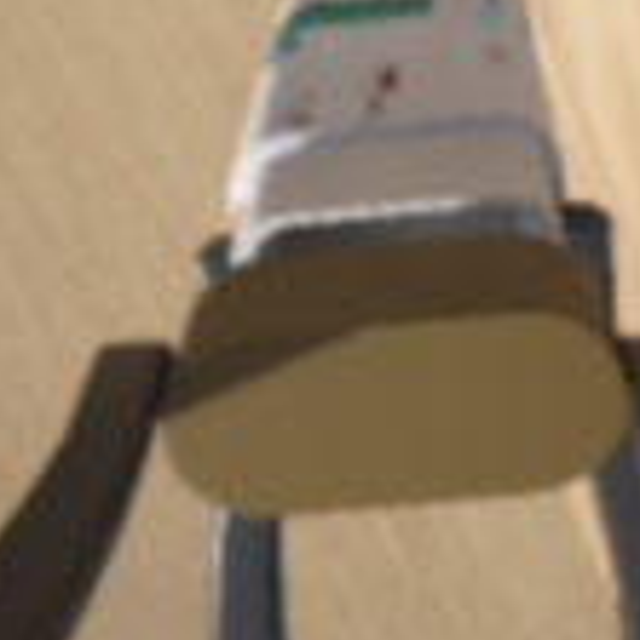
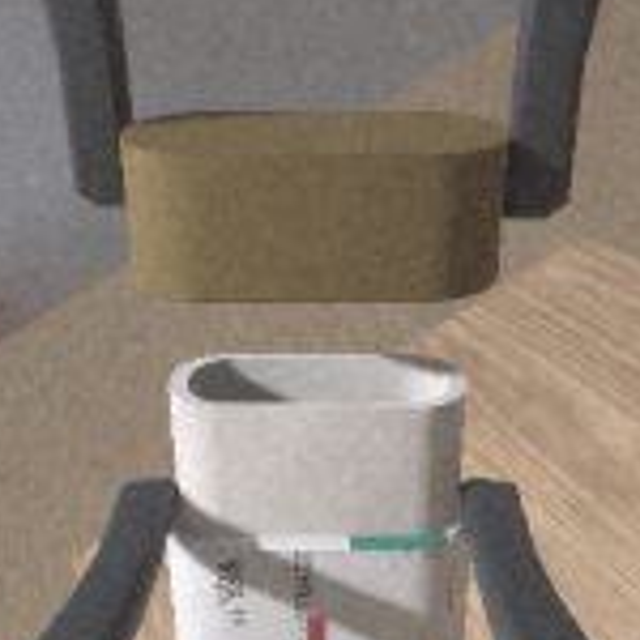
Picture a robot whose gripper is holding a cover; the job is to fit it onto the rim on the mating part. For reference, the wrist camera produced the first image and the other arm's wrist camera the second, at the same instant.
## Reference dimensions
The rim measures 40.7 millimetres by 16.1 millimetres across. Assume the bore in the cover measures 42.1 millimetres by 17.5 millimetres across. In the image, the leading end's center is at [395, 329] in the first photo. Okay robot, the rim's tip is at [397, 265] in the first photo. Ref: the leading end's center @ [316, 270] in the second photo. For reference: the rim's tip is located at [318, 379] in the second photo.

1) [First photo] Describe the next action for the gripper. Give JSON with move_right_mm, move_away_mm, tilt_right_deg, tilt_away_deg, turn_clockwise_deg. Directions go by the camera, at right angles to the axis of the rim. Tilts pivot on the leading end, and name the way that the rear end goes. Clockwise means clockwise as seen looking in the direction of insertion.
{"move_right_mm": 0.0, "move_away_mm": 0.1, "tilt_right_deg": 0, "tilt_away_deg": 0, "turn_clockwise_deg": 0}
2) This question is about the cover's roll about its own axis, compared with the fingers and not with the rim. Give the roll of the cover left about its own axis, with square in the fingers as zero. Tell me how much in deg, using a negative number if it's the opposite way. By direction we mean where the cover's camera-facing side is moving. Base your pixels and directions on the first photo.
5
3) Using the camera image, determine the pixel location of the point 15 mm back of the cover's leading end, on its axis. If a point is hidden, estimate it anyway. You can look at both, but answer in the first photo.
[393, 403]
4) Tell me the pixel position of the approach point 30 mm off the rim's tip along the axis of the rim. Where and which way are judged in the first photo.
[394, 400]
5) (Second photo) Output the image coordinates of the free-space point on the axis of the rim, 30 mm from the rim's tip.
[315, 161]
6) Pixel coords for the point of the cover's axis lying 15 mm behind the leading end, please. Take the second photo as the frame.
[315, 155]
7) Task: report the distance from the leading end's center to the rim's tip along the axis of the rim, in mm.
16 mm
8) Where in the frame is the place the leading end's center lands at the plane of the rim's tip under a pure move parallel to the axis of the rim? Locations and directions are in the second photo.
[318, 379]
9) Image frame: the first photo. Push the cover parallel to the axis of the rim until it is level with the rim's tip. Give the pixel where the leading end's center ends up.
[397, 264]
